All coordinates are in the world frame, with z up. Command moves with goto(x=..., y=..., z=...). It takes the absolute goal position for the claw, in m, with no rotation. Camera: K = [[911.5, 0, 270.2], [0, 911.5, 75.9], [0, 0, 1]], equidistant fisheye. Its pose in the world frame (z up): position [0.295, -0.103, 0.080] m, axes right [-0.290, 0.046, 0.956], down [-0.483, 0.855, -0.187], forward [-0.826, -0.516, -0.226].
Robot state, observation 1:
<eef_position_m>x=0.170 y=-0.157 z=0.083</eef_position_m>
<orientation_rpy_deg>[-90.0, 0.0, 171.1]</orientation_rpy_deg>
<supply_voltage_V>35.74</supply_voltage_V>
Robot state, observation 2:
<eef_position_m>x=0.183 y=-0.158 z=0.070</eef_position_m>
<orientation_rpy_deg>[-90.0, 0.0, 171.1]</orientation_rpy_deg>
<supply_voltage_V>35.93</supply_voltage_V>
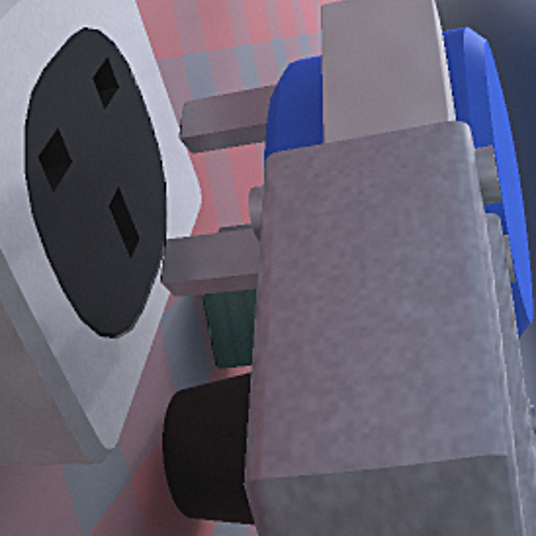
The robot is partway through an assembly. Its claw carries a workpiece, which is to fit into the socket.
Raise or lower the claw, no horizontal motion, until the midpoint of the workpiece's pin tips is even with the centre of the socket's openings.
goto(x=0.183, y=-0.158, z=0.060)
